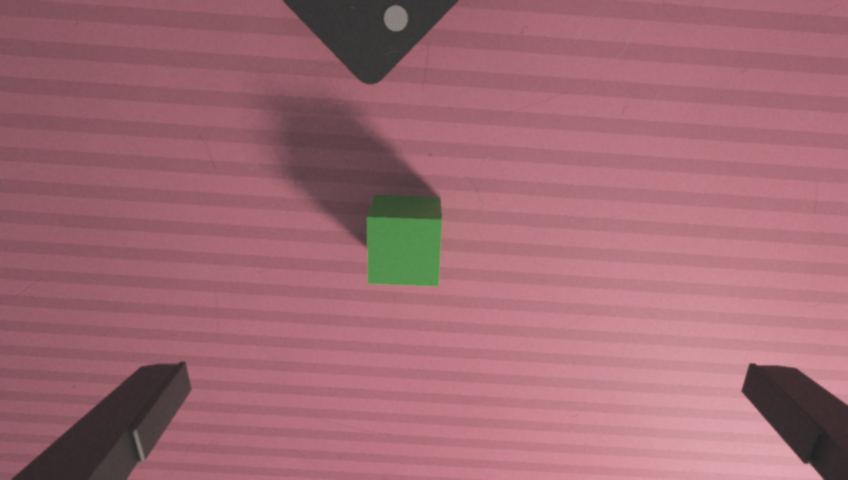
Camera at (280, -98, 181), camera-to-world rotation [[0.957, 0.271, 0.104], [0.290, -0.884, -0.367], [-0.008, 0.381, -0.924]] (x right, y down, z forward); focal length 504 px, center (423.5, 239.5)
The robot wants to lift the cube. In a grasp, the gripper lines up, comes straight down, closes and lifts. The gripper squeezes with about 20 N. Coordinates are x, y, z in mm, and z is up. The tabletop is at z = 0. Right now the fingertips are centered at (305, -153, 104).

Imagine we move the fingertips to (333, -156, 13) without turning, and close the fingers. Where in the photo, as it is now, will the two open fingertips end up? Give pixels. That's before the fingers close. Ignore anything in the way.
(378, 242) and (666, 242)

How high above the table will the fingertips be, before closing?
13 mm

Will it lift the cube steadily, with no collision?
No.
